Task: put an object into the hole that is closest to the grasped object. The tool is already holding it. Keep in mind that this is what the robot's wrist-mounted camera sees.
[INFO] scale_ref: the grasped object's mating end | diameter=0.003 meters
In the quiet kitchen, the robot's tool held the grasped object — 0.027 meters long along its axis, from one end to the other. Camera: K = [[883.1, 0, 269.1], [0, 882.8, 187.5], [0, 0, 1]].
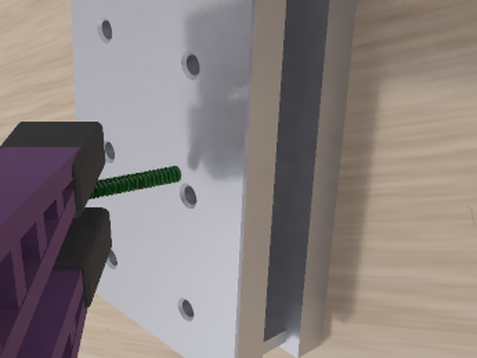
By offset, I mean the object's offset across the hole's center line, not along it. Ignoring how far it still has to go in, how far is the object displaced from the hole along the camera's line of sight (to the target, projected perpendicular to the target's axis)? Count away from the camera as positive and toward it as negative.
-3.1 mm

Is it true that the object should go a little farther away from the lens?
Yes

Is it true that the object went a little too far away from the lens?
No

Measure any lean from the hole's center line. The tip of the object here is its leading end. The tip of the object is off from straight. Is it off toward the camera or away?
toward

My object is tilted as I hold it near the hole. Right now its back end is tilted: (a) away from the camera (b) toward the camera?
a

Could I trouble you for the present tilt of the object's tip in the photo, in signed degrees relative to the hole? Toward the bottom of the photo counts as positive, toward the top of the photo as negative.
+7°

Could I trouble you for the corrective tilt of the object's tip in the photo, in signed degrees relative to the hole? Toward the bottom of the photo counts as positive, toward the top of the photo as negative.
-7°

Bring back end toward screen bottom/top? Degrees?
Toward screen bottom, 7°

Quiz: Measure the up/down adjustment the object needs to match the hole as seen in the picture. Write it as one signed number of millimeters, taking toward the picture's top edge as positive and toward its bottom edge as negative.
-4.3 mm

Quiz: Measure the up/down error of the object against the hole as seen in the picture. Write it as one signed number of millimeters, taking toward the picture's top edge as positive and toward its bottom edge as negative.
+4.3 mm
